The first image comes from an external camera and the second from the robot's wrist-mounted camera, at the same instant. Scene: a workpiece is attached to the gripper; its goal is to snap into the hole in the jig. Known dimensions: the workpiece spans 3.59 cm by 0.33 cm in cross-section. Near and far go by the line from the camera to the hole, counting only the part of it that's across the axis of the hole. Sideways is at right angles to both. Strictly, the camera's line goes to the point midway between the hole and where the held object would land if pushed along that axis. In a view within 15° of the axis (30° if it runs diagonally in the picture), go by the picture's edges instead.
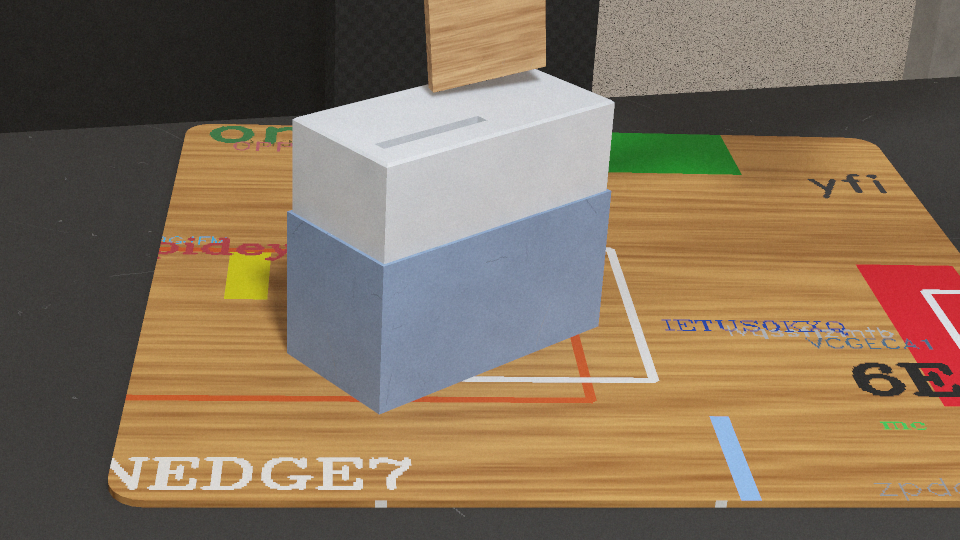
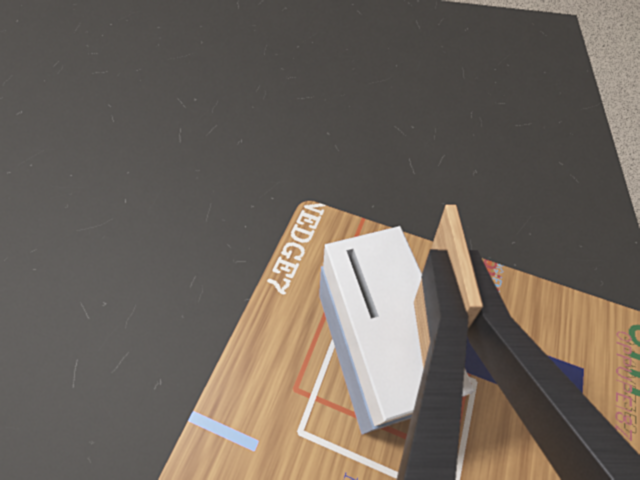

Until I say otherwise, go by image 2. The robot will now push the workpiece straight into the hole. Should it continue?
No. Swing the workpiece's top 7° to the right and 4° toward the viewer, pivoting on its lower end. Turn it 17° anticlockwise, as seen from its top. Shift the workpiece 35.8 mm to the left and 11.5 mm away from the viewer. Then guide it straight in.

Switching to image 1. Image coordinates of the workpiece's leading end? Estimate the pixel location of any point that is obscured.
(487, 77)

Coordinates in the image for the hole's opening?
(432, 131)

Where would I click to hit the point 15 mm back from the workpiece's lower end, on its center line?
(486, 29)

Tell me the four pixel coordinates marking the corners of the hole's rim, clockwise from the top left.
(374, 144), (477, 115), (487, 120), (383, 148)

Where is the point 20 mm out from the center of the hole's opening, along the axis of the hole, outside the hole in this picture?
(435, 61)

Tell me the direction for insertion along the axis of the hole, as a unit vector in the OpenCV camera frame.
[-0.06, 0.89, 0.45]

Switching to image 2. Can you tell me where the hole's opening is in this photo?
(361, 281)

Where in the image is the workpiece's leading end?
(422, 339)

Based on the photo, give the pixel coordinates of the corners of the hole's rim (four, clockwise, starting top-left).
(345, 250), (353, 248), (379, 316), (370, 318)

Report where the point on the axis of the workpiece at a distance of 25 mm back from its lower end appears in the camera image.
(433, 314)

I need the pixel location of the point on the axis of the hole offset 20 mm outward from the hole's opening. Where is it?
(367, 263)

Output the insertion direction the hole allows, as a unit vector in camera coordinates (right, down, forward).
[-0.02, 0.49, 0.87]

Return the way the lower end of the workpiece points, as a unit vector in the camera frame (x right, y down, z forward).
[0.04, 0.59, 0.81]

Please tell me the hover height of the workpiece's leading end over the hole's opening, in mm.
4.0

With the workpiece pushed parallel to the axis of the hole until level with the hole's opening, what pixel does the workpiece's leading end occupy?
(420, 341)

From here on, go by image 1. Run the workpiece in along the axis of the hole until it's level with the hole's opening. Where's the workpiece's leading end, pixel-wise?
(487, 90)
